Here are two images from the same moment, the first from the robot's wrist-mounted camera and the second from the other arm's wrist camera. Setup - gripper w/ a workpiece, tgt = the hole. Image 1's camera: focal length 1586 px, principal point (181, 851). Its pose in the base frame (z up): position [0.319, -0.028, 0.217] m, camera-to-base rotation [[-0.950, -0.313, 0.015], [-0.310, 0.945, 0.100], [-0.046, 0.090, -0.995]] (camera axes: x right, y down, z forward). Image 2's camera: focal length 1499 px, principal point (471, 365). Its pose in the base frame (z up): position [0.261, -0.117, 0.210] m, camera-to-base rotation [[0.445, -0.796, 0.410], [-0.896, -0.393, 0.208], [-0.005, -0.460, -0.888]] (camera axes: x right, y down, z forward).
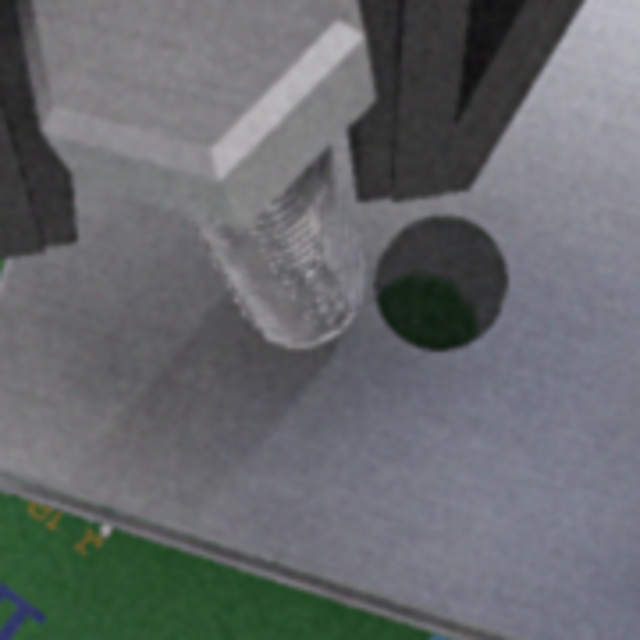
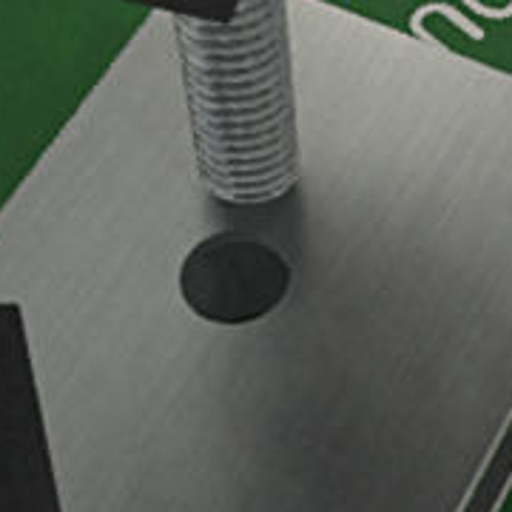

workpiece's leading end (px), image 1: (302, 285)
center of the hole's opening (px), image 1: (440, 283)
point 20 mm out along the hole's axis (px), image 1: (476, 202)
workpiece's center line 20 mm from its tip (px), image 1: (267, 200)
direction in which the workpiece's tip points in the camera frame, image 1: [0.19, -0.07, 0.98]
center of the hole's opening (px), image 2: (234, 276)
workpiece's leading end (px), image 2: (250, 167)
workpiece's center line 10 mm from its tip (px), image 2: (240, 92)
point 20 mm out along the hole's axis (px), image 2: (199, 152)
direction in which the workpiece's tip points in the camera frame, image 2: [-0.03, 0.58, 0.82]
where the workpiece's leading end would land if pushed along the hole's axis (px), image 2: (253, 180)
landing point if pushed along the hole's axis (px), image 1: (301, 292)
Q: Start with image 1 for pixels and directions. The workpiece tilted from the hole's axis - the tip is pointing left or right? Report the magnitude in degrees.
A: 8° right
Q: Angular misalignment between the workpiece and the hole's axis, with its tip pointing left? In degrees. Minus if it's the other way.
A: -8
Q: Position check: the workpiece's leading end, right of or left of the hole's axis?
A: left
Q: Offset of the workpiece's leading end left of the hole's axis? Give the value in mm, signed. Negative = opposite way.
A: 10.9
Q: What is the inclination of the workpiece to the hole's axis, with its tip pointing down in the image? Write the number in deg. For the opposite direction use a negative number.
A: 1
